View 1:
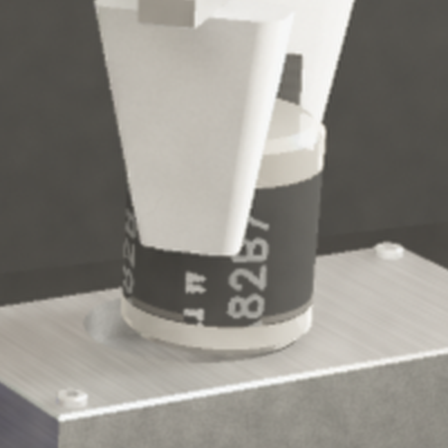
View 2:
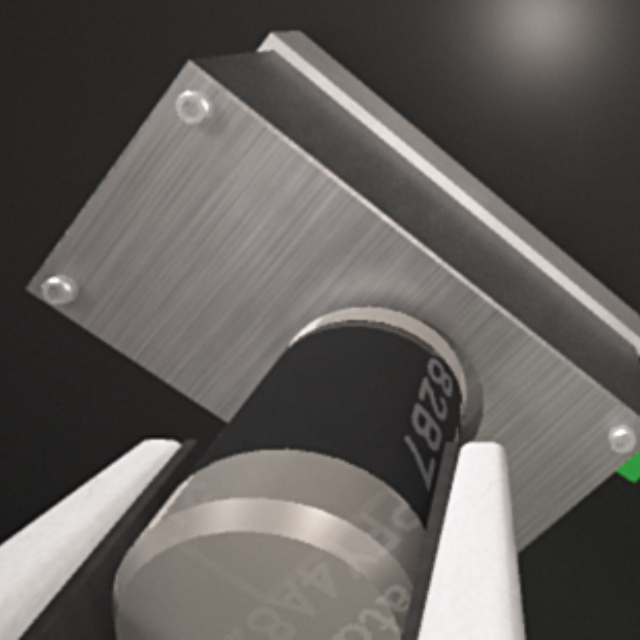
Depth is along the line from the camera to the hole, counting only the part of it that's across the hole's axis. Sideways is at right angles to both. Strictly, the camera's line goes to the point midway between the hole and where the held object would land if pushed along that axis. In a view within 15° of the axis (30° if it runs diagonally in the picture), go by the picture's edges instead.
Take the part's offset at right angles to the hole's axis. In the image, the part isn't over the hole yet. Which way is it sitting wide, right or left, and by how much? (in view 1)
Right, 4.3 mm
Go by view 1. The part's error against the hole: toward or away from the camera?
Toward
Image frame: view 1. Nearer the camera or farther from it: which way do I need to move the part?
Farther from it.
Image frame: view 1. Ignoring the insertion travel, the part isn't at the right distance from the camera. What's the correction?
Move it farther from the camera.
